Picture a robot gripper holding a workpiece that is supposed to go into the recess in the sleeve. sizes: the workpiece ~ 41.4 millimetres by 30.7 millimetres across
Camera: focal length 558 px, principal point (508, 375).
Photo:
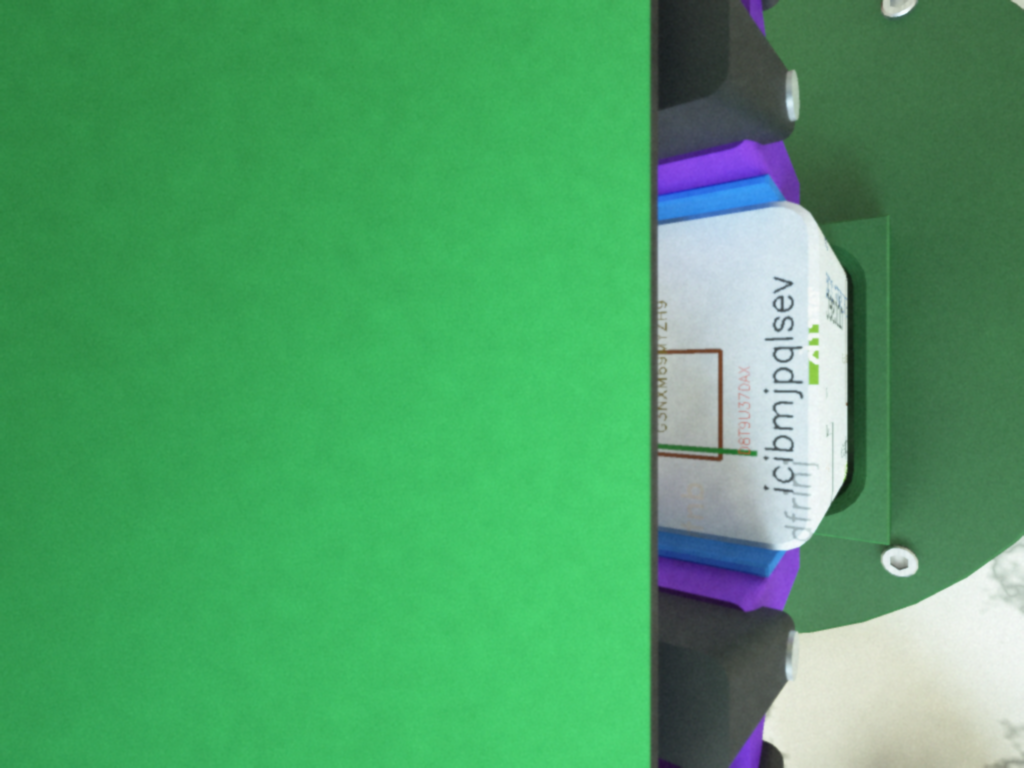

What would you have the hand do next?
It's lined up and straight, so guide it straight in.

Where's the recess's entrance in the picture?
(747, 379)

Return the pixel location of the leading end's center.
(751, 375)

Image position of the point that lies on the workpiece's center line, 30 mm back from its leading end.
(703, 375)

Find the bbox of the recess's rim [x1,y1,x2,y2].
[659, 249, 852, 510]

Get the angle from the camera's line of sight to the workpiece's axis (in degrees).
12°

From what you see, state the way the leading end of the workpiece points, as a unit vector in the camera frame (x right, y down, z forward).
[0.58, 0.00, 0.82]

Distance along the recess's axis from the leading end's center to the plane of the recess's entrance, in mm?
Can't tell exactly when looking along the axis: probably 0 to 5 mm. A side view would help.

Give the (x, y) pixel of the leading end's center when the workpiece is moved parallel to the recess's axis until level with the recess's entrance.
(753, 375)

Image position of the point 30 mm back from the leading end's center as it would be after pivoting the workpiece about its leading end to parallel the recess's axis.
(702, 376)
